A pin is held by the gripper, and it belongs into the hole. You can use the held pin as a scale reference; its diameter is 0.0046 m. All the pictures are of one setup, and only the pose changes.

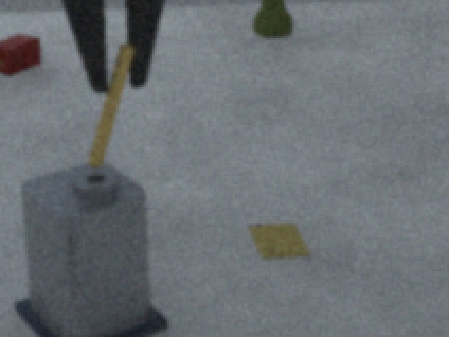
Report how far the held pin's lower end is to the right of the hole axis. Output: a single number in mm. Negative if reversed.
-0.5
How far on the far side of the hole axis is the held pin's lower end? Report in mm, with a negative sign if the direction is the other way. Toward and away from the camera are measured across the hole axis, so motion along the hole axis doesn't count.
1.2
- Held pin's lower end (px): x=93, y=168
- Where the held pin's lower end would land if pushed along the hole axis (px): x=94, y=176

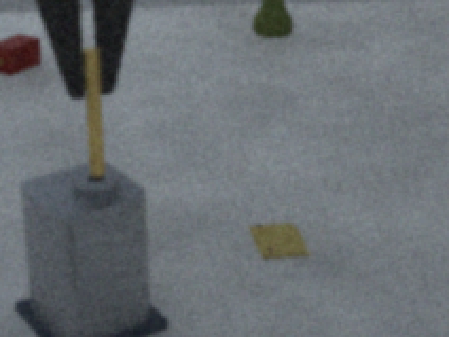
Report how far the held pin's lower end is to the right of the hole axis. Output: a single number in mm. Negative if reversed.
0.5
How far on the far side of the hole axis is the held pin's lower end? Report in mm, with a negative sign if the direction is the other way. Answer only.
-4.3
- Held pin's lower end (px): x=97, y=176
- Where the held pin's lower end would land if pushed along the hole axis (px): x=98, y=184

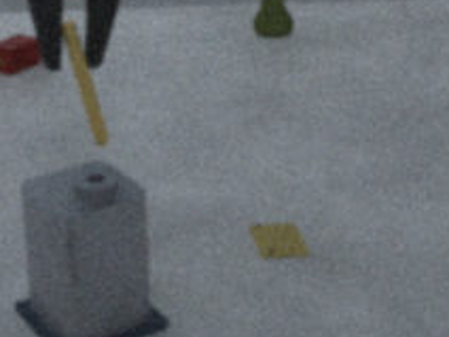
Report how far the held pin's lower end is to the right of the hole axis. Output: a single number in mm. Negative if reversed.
2.9
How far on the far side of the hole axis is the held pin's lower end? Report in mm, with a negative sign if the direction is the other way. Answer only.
-1.0
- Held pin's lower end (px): x=103, y=145
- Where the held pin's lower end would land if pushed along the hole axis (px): x=105, y=179

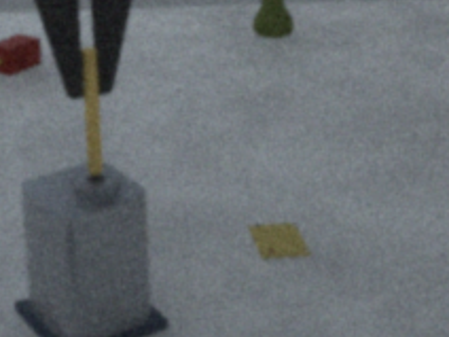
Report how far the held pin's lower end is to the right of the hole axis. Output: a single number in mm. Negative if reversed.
0.0
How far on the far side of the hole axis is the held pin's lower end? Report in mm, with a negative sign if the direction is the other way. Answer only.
0.0
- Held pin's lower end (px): x=95, y=175
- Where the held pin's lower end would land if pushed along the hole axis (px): x=96, y=178

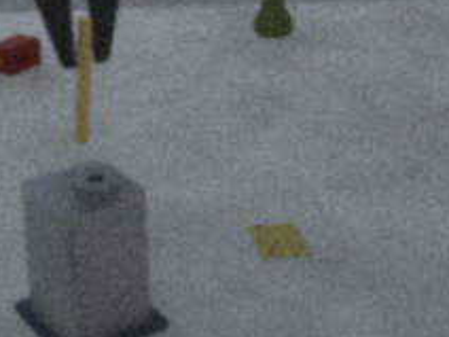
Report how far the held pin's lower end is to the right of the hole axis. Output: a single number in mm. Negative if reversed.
-4.0
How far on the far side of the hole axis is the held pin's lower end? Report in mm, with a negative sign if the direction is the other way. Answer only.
9.0
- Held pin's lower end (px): x=81, y=143
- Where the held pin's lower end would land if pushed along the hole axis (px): x=82, y=167
